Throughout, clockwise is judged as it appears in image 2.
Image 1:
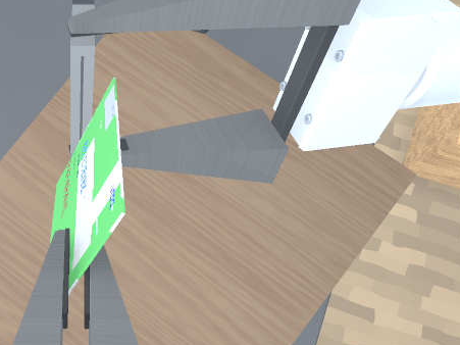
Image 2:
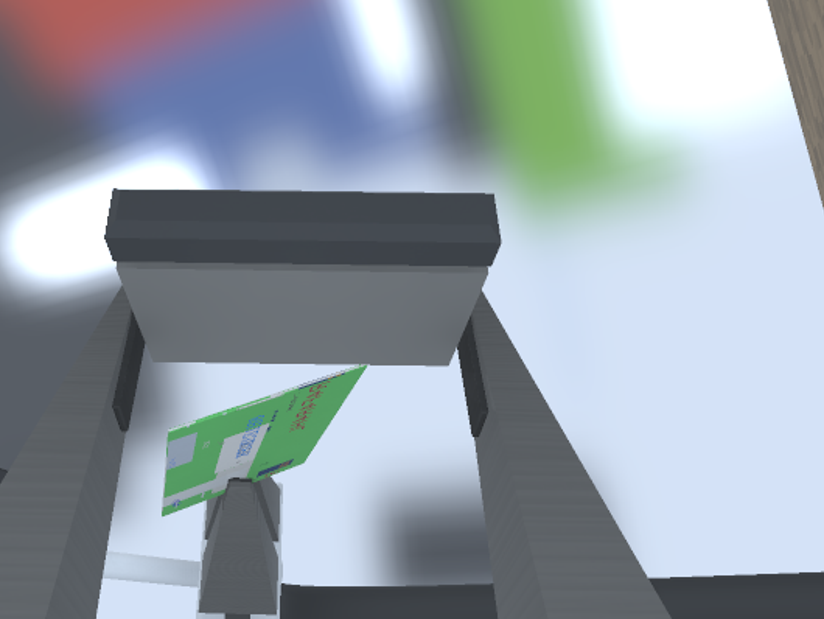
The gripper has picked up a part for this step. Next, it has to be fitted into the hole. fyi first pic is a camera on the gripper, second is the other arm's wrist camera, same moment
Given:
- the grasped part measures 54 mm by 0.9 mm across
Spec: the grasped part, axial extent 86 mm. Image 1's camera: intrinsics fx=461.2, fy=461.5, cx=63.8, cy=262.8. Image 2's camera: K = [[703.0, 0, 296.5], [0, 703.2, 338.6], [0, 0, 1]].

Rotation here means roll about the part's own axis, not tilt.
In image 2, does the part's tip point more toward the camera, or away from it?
toward
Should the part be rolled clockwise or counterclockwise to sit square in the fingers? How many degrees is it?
clockwise, 24.9°
